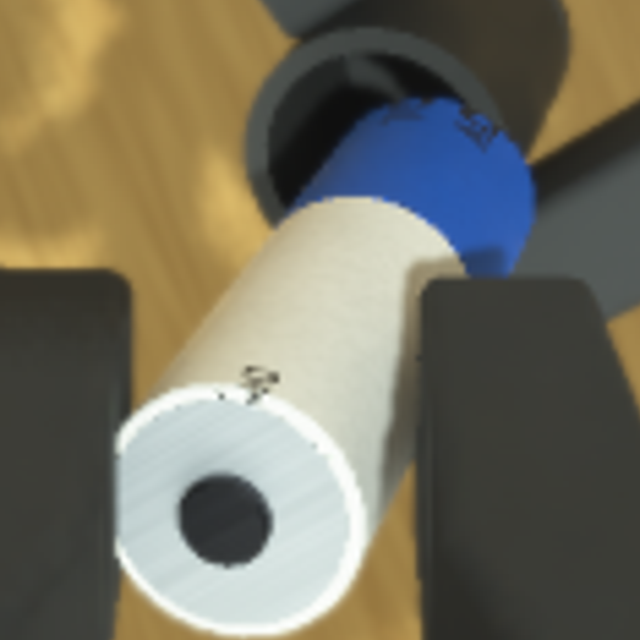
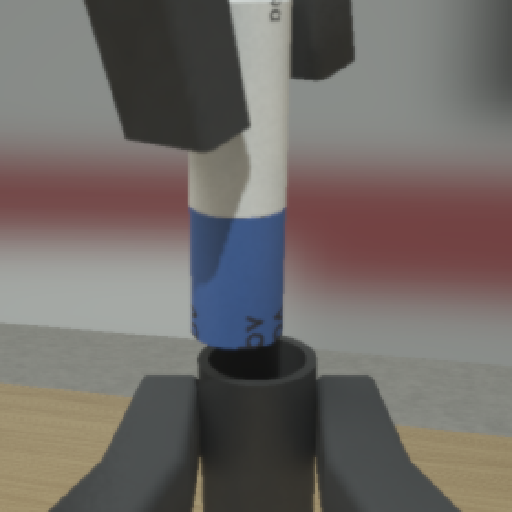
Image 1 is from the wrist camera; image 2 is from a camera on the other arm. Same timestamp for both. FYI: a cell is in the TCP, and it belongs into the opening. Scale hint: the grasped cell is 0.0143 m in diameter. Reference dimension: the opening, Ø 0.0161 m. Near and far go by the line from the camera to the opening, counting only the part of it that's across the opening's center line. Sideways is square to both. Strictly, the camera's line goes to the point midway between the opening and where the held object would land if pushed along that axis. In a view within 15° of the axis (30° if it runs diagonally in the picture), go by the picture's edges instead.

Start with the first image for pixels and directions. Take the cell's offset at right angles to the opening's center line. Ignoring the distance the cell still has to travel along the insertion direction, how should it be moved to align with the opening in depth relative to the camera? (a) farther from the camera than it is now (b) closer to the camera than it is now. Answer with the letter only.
a

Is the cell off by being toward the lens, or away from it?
Toward the lens, 3 mm.

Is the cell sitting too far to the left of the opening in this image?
No

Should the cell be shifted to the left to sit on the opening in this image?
Yes
